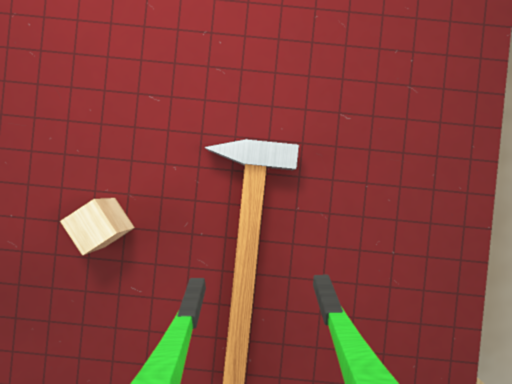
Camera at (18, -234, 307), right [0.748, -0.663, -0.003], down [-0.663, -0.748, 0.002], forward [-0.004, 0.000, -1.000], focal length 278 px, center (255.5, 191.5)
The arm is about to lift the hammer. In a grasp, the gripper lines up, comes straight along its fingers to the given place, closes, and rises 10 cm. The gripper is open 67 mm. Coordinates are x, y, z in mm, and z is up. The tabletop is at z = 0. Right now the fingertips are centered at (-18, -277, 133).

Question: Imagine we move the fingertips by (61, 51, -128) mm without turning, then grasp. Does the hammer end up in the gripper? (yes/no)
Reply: yes

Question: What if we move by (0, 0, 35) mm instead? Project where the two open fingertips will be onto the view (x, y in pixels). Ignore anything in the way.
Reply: (192, 307) and (327, 303)

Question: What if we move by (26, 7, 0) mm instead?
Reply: (228, 247) and (336, 244)

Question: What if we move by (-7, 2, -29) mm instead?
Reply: (204, 274) and (296, 272)

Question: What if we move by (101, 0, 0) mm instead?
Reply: (326, 176) and (434, 173)

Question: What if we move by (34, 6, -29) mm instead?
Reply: (242, 232) and (335, 230)

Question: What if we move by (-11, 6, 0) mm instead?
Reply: (185, 288) and (293, 285)

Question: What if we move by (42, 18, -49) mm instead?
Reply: (241, 210) and (325, 208)

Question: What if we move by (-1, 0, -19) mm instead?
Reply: (209, 275) and (306, 272)
